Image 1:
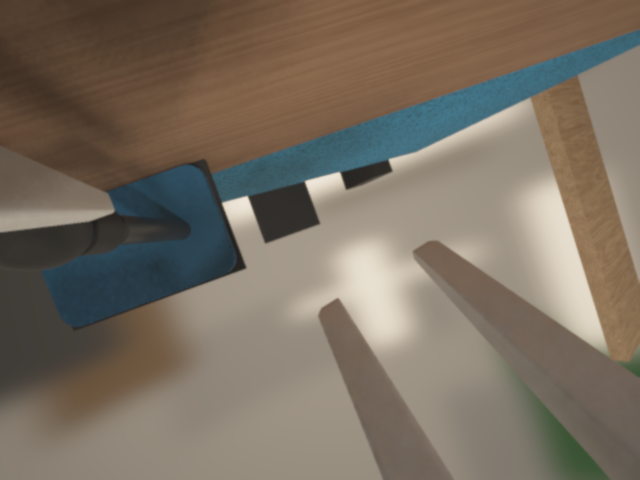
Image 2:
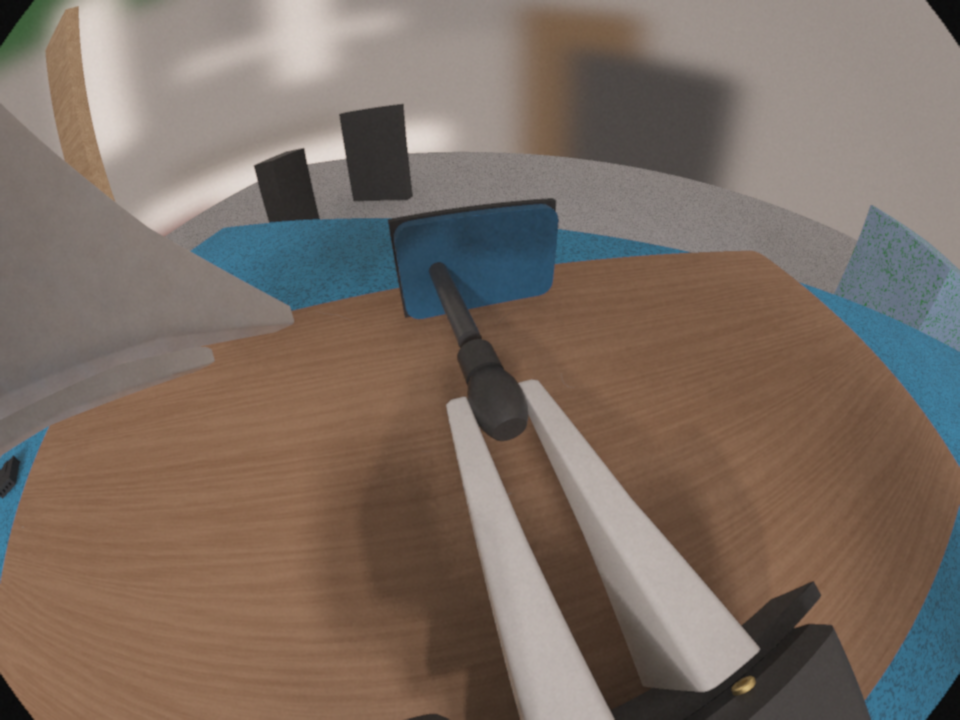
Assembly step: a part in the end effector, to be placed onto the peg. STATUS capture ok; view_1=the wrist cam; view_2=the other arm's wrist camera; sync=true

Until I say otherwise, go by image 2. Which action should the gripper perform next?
It's lined up and straight, so guide it straight on.
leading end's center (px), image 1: (100, 229)
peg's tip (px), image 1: (113, 229)
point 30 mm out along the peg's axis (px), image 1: (34, 229)
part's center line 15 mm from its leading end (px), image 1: (61, 229)
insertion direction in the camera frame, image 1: [-0.06, -0.05, 1.00]
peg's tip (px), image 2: (469, 340)
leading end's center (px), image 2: (475, 353)
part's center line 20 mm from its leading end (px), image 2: (493, 394)
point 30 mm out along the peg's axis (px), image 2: (497, 401)
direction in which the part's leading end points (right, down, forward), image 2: [-0.30, -0.65, 0.70]
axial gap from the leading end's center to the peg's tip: 7.3 mm
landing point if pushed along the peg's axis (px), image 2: (469, 340)
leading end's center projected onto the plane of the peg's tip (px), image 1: (114, 229)
